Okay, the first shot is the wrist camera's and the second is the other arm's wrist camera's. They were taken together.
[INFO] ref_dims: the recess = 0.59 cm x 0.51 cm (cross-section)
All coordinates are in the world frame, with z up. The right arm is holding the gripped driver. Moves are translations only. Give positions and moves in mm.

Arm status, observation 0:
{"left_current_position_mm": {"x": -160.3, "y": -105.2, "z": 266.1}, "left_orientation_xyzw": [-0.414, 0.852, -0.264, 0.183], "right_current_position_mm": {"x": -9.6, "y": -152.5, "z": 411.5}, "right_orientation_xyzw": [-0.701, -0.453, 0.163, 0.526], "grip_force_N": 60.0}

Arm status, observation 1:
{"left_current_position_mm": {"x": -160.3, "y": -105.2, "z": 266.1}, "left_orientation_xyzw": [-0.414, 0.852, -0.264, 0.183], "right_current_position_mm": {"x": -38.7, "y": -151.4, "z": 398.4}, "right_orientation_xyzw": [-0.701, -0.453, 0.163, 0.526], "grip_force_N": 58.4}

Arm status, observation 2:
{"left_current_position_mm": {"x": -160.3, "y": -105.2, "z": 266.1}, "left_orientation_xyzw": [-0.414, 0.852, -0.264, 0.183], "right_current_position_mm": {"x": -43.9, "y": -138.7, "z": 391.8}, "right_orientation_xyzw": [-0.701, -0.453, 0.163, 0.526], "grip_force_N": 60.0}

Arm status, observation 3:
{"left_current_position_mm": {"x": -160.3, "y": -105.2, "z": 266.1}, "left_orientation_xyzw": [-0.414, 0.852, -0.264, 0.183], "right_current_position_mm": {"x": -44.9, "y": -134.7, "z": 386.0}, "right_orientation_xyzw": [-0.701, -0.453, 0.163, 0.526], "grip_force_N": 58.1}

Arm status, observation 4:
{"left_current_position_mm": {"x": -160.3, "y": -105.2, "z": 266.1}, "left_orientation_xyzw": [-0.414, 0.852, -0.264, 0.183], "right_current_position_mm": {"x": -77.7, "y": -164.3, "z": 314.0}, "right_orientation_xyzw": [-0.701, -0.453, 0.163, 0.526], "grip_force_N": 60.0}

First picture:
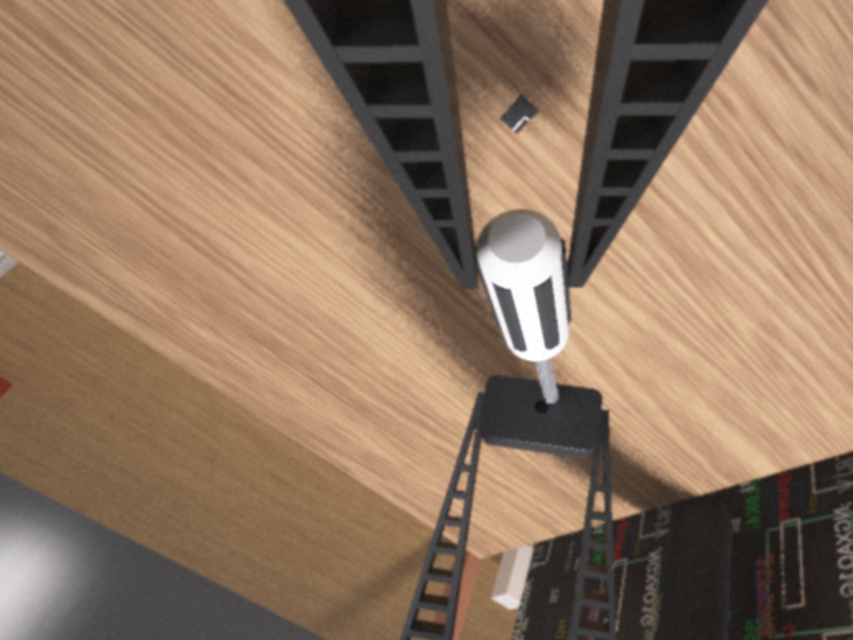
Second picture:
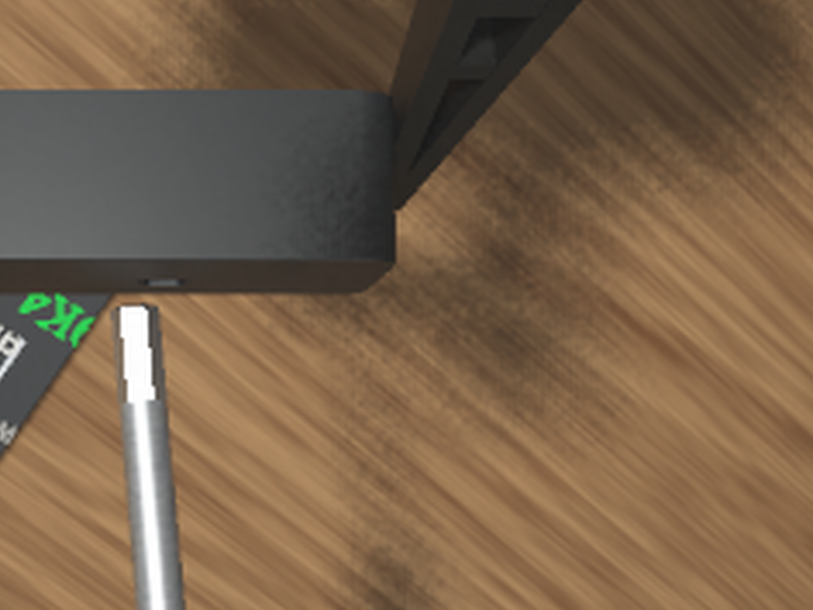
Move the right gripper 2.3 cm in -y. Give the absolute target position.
{"x": -77.7, "y": -187.3, "z": 314.0}
